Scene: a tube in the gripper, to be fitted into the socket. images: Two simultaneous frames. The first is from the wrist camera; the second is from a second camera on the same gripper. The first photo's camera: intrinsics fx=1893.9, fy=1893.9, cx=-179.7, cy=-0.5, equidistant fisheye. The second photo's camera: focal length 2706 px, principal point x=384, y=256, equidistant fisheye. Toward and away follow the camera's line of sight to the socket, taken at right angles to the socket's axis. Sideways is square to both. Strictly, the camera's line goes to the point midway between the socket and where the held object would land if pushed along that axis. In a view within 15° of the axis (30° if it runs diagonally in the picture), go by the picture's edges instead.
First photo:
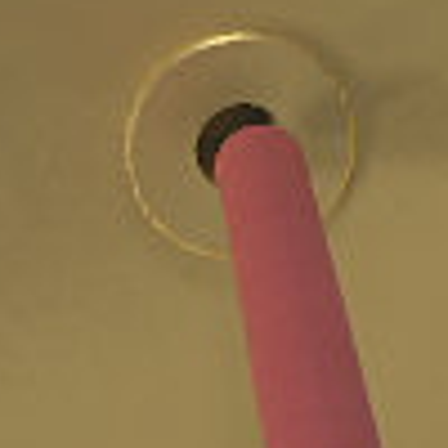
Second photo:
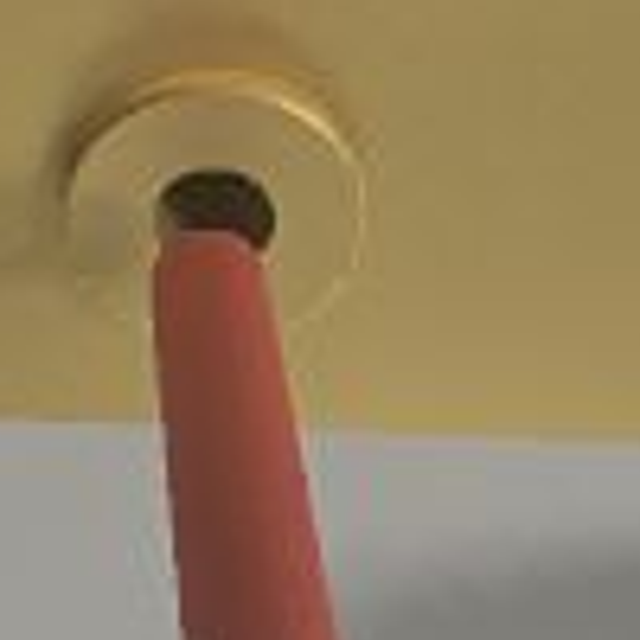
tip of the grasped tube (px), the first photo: x=259, y=165
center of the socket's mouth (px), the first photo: x=242, y=149
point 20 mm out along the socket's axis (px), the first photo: x=279, y=215
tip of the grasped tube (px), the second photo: x=208, y=284
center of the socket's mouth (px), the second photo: x=213, y=221
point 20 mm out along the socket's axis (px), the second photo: x=216, y=381
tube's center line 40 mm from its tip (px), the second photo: x=247, y=555
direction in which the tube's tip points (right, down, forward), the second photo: [-0.11, -0.38, 0.92]
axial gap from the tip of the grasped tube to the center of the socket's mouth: 7 mm
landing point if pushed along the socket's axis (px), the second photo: x=207, y=228
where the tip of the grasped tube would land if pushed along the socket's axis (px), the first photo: x=246, y=143
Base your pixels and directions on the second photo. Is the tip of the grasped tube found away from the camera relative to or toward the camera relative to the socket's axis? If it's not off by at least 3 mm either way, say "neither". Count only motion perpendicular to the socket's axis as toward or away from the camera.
neither
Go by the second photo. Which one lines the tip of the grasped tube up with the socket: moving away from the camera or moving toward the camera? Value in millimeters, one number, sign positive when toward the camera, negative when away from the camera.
1
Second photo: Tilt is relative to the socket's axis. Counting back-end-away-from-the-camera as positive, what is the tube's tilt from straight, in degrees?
-10.6 degrees
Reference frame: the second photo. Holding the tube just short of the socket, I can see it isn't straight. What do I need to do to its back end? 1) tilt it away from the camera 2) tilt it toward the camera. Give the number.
1
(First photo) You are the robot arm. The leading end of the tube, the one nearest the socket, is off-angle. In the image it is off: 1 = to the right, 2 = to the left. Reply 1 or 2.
1
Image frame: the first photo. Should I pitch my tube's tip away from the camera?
Yes.
